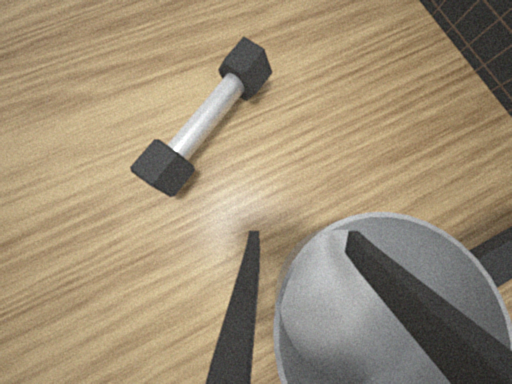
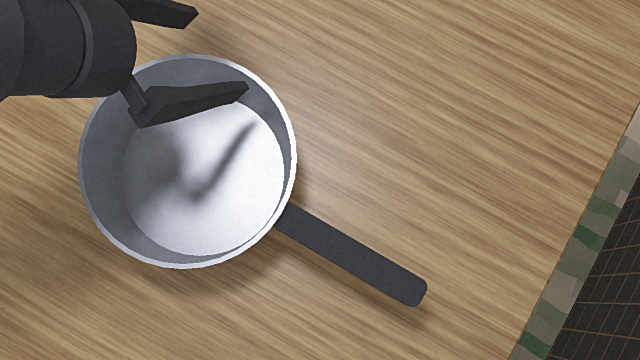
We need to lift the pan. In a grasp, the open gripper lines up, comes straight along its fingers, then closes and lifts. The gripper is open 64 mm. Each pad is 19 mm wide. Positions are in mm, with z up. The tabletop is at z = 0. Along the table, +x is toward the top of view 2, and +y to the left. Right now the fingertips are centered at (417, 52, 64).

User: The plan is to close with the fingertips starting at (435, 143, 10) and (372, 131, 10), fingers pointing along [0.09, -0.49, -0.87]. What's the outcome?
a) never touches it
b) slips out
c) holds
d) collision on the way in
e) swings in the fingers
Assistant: d
